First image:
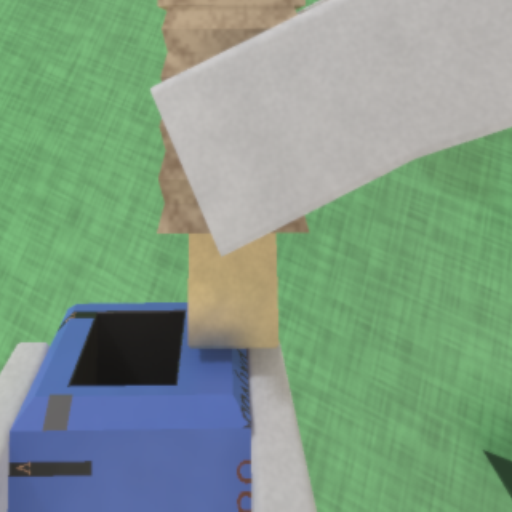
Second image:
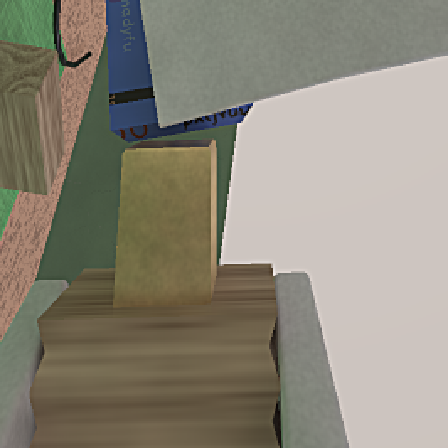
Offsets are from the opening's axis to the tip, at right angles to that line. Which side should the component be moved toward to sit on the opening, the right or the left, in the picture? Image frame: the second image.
right
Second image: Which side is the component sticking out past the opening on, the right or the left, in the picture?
left
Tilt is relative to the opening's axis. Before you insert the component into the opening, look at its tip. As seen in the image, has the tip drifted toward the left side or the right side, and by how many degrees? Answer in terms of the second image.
The right side, 7 degrees
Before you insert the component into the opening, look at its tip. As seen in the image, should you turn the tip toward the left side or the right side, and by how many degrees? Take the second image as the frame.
The left side, 7 degrees
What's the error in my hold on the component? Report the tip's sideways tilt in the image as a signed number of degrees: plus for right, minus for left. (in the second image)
7°
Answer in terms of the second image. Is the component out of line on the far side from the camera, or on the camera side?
On the camera side, 15.3 mm.
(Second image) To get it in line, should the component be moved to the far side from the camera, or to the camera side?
To the far side from the camera, 15.3 mm.
